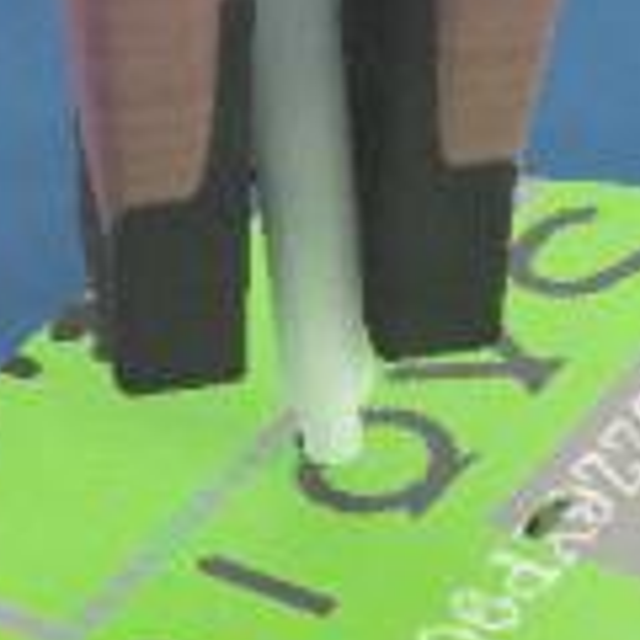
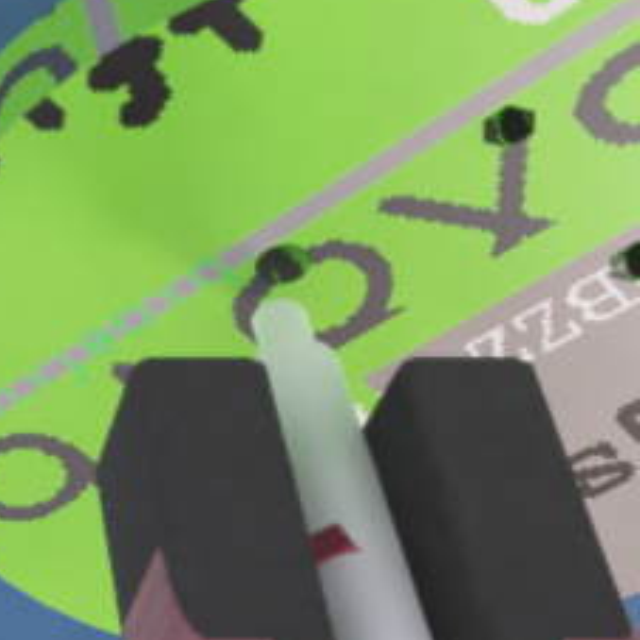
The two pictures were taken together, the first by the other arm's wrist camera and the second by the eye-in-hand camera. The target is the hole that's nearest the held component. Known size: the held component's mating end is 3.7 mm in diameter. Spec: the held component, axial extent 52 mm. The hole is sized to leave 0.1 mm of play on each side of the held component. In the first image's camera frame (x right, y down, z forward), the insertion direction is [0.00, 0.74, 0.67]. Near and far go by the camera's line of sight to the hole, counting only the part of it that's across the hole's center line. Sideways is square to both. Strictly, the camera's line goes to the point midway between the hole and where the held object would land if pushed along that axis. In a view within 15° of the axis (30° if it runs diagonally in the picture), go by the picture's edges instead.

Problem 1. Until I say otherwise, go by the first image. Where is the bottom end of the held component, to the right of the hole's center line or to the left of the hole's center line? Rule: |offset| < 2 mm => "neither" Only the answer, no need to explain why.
neither
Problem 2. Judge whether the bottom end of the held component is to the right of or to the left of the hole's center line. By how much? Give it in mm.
right, 1 mm
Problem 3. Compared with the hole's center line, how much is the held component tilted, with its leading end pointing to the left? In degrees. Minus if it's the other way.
-2
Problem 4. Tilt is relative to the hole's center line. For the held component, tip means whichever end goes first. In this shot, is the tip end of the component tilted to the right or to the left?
It's tilted to the right.
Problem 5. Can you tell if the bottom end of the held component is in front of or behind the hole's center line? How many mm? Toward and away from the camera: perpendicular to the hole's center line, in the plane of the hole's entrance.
in front, 3 mm
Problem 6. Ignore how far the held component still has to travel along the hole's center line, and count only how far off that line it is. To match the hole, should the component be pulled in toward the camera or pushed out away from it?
Pushed out
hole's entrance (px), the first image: (324, 438)
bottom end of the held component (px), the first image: (332, 447)
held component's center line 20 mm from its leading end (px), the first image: (306, 189)
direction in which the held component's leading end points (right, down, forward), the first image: [0.04, 0.74, 0.68]
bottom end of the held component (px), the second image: (278, 317)
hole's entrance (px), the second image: (282, 264)
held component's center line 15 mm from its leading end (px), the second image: (329, 489)
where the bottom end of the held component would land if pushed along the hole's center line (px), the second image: (272, 299)
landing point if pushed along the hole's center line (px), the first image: (334, 469)
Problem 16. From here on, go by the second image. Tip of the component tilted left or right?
Right
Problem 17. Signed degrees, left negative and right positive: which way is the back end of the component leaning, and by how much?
-2°
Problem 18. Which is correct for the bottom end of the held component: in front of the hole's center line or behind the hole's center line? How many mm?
behind, 3 mm
